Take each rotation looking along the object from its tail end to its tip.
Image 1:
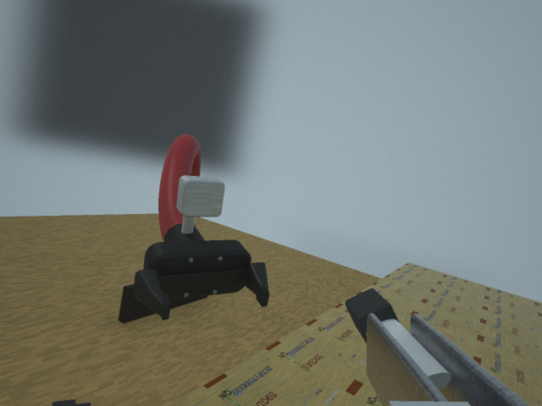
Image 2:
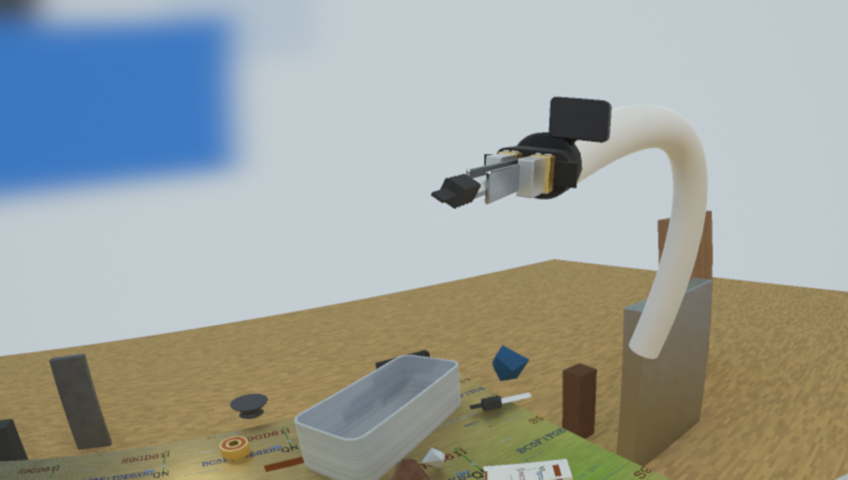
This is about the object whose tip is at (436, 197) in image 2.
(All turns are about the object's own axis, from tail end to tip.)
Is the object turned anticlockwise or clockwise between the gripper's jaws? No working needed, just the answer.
Anticlockwise
